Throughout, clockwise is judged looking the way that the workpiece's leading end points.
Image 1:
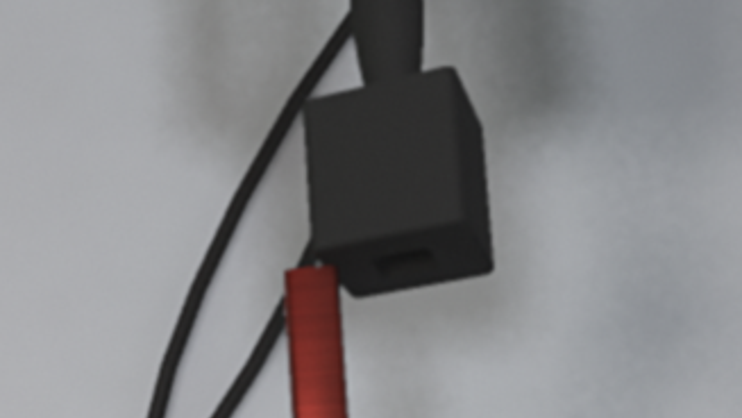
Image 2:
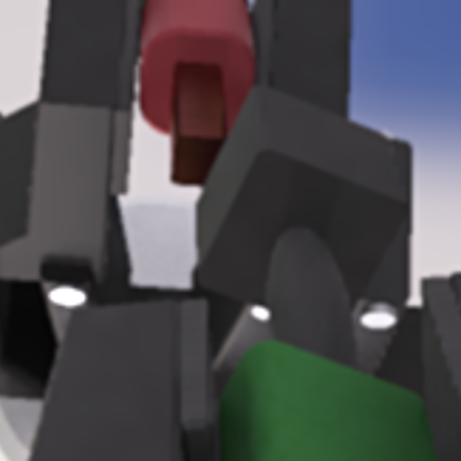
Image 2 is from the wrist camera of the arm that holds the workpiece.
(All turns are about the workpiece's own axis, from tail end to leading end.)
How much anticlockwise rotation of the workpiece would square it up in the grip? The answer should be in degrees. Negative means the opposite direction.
29
